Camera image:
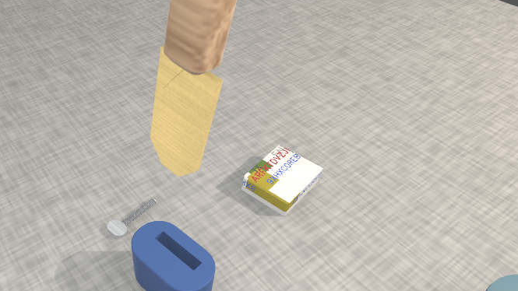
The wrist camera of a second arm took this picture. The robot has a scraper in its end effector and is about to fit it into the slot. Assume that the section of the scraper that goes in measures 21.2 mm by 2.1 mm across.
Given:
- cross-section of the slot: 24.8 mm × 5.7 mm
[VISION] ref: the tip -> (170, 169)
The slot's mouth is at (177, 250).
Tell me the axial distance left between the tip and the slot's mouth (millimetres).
54.0
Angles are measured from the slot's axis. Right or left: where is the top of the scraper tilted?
right
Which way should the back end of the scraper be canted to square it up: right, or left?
It should be canted left.
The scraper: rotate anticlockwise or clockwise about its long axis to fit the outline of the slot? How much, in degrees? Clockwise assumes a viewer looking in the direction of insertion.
0 degrees
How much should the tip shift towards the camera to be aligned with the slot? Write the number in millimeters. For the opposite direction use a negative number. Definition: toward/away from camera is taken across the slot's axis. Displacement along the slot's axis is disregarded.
-2.0
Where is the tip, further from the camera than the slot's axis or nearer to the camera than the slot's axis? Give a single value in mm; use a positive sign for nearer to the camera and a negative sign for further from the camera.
2.0
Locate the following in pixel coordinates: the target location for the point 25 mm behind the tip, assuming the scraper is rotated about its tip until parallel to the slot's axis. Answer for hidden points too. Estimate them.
(171, 110)
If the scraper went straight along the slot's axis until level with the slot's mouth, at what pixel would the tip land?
(170, 253)
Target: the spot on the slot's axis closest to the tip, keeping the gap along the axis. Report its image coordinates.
(180, 165)
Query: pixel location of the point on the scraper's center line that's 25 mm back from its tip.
(181, 111)
